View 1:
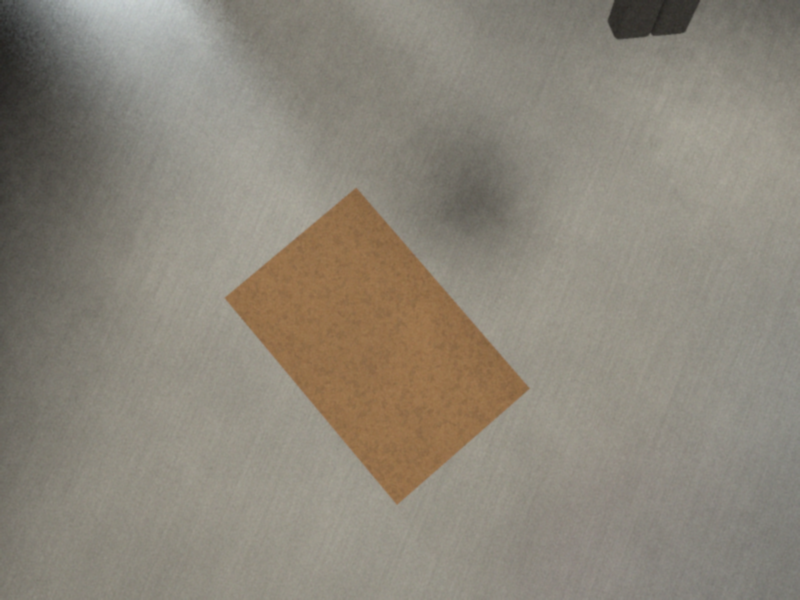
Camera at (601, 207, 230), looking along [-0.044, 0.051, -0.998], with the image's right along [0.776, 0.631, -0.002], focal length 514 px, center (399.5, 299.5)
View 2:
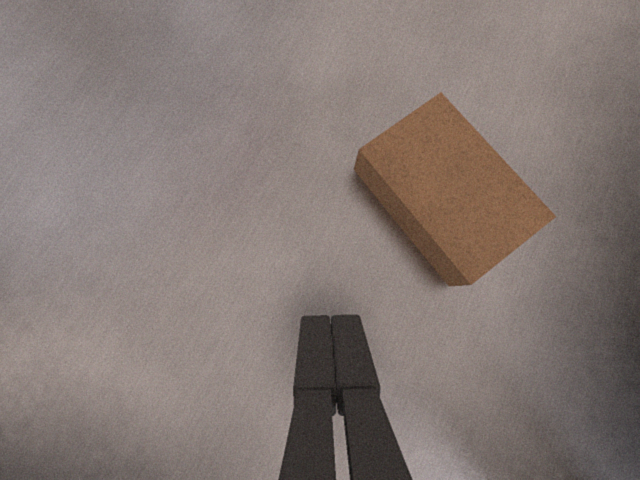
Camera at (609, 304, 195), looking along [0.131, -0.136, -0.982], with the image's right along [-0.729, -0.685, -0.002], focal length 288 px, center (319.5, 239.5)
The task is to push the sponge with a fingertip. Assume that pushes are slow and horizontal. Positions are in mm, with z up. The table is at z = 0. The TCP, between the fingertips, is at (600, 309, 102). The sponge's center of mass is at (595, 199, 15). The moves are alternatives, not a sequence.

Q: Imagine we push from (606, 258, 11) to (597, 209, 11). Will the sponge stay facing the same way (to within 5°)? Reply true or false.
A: true

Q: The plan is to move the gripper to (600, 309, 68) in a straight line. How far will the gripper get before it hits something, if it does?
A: All the way

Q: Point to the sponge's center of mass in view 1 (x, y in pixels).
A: (377, 342)

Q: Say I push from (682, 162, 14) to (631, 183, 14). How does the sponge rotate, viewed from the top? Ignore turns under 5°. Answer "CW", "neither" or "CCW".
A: neither

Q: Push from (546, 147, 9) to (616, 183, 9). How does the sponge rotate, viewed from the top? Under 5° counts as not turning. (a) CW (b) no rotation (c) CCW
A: c

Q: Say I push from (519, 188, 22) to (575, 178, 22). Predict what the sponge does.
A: It slides, and turns counterclockwise by about 15° (seen from above).

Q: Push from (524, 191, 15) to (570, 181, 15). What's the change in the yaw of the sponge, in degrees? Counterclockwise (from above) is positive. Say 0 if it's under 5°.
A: 12

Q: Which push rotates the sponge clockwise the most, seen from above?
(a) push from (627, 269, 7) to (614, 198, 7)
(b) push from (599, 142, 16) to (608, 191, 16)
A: (a)

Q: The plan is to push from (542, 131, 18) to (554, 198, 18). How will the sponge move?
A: It slides, and turns clockwise by about 25° (seen from above).

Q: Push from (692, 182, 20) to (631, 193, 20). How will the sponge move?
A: It slides along with almost no turn.

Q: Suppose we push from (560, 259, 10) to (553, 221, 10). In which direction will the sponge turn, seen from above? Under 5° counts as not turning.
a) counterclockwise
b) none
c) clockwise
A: a

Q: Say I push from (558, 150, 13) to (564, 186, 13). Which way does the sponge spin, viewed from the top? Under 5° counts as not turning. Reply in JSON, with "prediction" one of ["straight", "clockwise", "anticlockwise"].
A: {"prediction": "clockwise"}

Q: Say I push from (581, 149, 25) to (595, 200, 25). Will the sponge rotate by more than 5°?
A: No.

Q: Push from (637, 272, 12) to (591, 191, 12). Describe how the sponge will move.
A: It slides along with almost no turn.

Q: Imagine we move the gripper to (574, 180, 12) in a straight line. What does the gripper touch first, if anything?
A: The sponge

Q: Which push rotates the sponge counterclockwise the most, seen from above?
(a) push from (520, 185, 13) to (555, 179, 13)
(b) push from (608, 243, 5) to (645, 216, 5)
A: (a)
